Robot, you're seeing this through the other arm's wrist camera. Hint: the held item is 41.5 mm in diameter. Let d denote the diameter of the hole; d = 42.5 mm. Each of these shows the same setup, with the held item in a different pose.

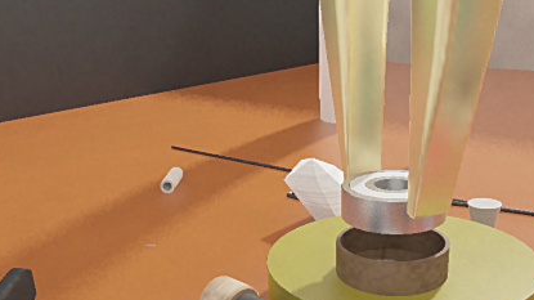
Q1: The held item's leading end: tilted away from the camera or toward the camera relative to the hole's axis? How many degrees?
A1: 0°
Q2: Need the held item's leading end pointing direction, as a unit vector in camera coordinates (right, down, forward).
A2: [0.06, 0.93, 0.37]

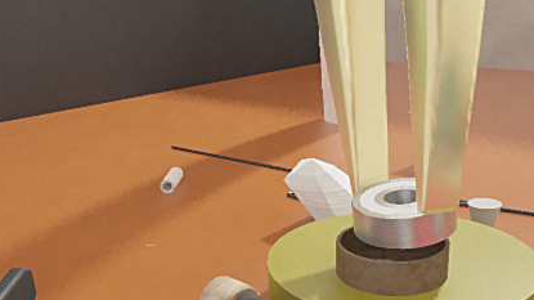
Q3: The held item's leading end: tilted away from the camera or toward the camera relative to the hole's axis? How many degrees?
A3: 4° away
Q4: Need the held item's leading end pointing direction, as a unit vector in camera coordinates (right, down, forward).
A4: [0.16, 0.90, 0.41]

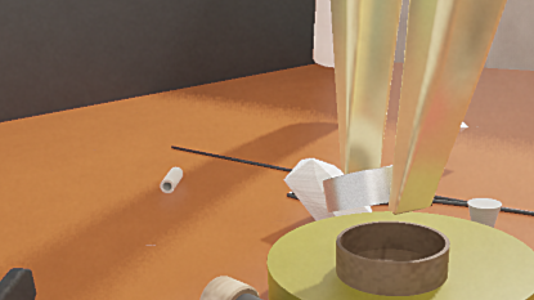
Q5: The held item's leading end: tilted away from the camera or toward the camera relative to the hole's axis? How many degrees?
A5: 19° toward
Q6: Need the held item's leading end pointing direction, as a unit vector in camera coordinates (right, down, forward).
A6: [0.17, 0.99, 0.01]

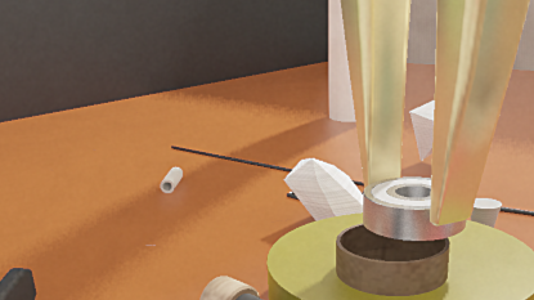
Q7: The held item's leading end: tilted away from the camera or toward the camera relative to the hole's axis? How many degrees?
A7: 0°
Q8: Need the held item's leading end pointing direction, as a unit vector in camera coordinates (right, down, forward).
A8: [0.06, 0.93, 0.37]

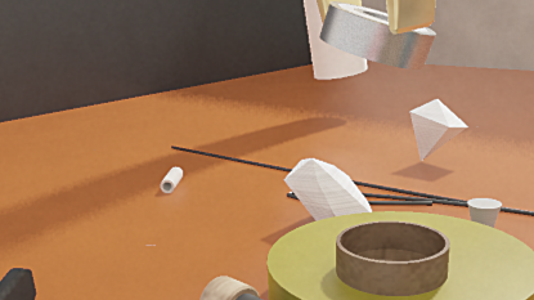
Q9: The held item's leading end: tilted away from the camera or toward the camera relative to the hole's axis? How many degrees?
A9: 2° away
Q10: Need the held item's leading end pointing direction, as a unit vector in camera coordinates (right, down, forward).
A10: [-0.25, 0.86, 0.44]

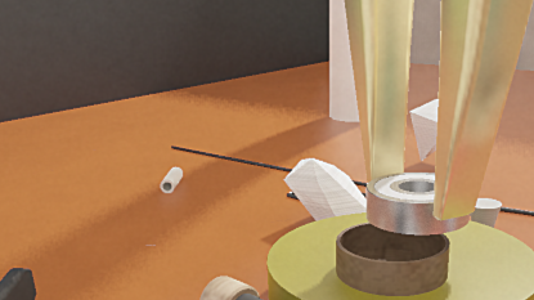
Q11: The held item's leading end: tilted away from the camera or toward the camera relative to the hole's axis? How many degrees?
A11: 0°
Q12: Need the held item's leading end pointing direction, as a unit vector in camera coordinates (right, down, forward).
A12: [0.06, 0.93, 0.36]

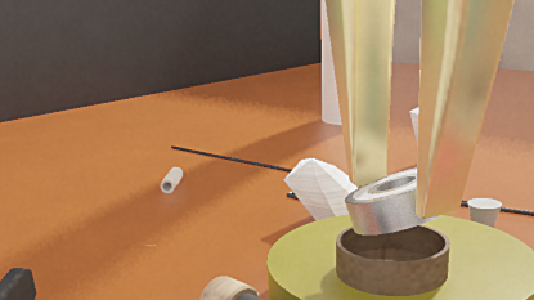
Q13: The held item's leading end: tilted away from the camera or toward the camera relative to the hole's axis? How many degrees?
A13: 5° toward
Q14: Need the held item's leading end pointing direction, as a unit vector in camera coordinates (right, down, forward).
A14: [0.34, 0.92, 0.19]

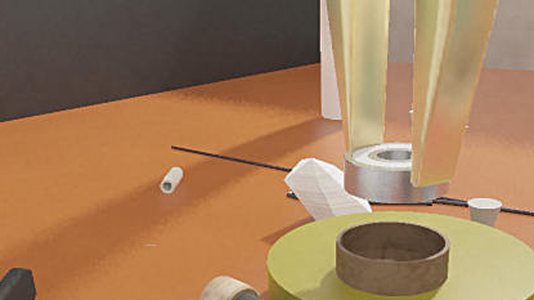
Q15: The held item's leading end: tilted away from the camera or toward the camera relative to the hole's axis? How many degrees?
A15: 0°
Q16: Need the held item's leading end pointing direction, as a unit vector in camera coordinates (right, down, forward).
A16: [0.06, 0.93, 0.37]
